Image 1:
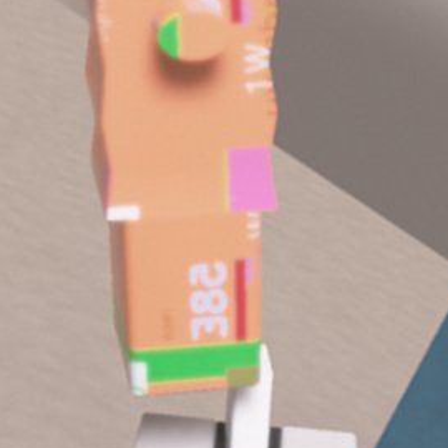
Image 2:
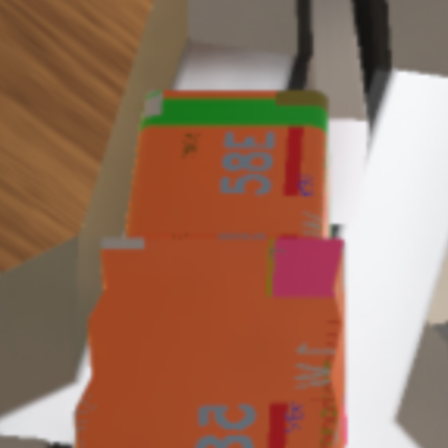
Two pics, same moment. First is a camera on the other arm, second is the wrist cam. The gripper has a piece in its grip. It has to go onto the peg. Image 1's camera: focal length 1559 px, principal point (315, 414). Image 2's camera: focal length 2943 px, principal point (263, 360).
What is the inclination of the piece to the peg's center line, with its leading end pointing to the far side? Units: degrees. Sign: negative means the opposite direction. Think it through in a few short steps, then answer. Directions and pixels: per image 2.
If it were straight, the piece would be seen about 31° from end-on
It's seen about 34° from end-on
Its rear end leans 34 - 31 = 3° to the far side, so its leading end points to the near side
Answer: -3
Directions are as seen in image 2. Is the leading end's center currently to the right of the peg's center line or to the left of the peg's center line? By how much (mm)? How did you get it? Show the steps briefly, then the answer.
Leading end at (239, 194), peg at (337, 172)
Gap along the axis ≈ 1.0 mm
Pushed straight on, it lands at (239, 187)
Its miss has a component of 99.1 px left
Scale that way ≈ 13.72 px/mm
Offset = 99.1 / 13.72 = 7.2 mm
Answer: Left, 7.2 mm
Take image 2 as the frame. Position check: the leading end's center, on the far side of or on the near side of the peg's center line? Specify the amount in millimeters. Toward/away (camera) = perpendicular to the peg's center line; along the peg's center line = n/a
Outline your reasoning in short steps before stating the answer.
Image 2: leading end at (239, 194), peg at (337, 172)
Image 1: leading end at (185, 354), peg at (250, 359)
Let g be the gap along the axis, d the offset away from image 2's camera, and s the offset to the right in image 2
s ≈ -7.2 mm
In image 2 it looks 0.8 mm out along the axis: 0.51 g + 0.86 d + 0.03 s = 0.8
In image 1 it looks 0.1 mm out along the axis: 0.93 g - 0.36 d + 0.1 s = 0.1
Solving: g = 1.1 mm, d = 0.5 mm
Answer: Far side, 0.5 mm
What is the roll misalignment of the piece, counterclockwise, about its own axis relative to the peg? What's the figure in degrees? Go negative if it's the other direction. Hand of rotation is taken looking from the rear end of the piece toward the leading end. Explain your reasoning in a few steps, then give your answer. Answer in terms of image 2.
Across its leading end, its midline runs from (148, 193) to (330, 194)
Matched to the peg, that would run from (148, 186) to (329, 201)
So it's rolled about 6° counterclockwise
Answer: 6
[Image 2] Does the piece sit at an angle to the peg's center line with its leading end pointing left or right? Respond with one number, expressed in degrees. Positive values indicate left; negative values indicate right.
-5
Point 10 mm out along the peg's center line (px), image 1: (256, 269)
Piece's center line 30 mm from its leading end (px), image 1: (176, 69)
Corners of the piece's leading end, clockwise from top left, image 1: (113, 324), (233, 315), (263, 386), (132, 398)
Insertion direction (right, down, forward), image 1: [-0.08, 0.91, 0.40]
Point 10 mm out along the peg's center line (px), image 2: (345, 244)
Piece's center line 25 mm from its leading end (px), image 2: (221, 403)
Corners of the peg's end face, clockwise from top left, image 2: (316, 118), (369, 121), (357, 224), (305, 222)
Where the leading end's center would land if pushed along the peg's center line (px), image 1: (185, 363)
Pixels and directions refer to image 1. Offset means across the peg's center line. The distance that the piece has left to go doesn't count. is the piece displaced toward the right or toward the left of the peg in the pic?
toward the left
